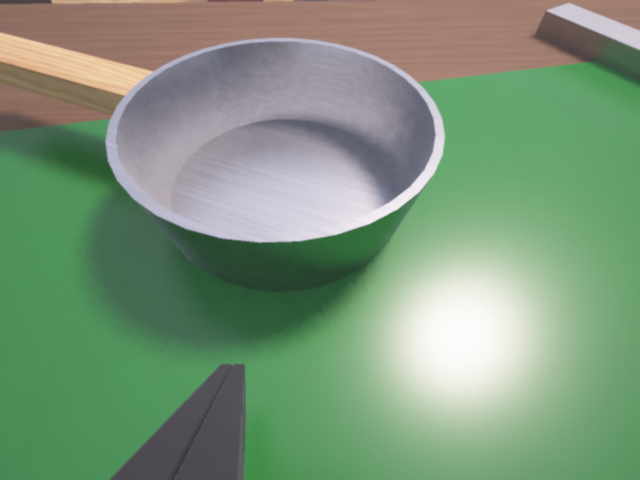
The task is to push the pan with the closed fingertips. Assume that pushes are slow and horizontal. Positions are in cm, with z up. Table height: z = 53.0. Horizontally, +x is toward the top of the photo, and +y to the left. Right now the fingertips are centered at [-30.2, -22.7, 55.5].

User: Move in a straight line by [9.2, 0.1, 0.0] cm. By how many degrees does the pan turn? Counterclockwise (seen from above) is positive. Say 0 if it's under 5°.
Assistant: 0

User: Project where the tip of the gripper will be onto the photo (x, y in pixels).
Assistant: [262, 168]

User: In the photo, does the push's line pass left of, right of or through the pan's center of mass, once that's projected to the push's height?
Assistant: Through it
